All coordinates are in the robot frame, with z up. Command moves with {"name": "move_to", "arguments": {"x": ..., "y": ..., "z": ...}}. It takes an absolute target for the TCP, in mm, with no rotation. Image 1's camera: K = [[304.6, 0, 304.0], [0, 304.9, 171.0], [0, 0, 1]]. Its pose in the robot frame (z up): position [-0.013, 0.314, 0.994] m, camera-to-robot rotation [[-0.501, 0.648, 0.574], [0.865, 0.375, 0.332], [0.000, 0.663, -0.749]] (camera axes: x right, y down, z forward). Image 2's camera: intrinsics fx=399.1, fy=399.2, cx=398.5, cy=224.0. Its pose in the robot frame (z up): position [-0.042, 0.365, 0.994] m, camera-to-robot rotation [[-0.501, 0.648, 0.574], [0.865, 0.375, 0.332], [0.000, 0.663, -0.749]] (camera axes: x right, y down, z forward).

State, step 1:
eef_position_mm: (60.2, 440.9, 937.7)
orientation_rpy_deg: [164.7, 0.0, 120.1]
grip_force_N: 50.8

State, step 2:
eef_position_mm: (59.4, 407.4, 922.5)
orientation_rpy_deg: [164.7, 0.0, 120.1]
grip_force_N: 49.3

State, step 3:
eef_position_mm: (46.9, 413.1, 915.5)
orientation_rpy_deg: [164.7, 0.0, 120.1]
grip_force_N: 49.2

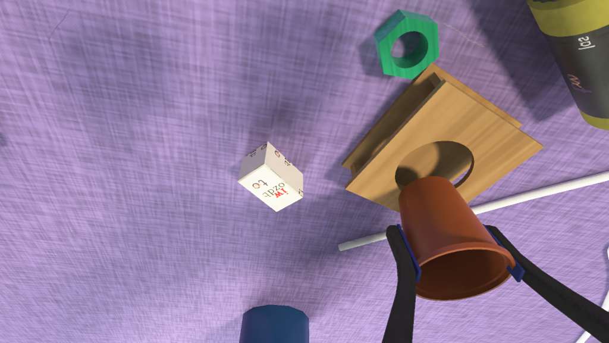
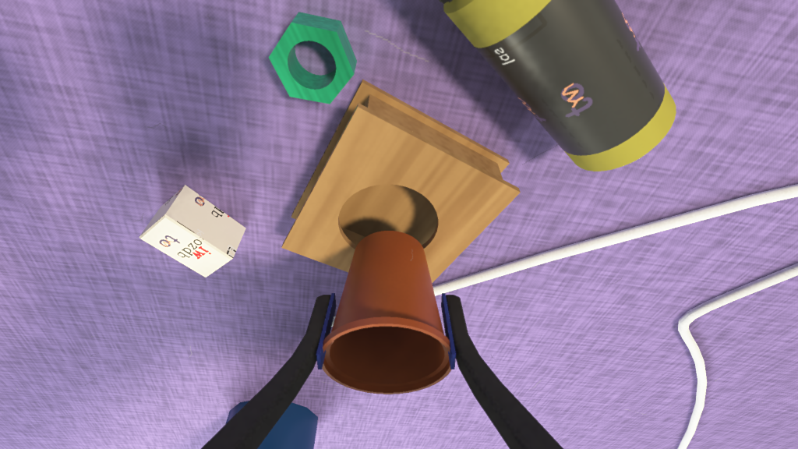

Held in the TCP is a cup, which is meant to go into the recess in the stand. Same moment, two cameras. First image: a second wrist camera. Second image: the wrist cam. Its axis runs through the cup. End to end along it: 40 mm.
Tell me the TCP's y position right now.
413.1
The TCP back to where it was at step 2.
{"name": "move_to", "arguments": {"x": 59.4, "y": 407.4, "z": 922.5}}
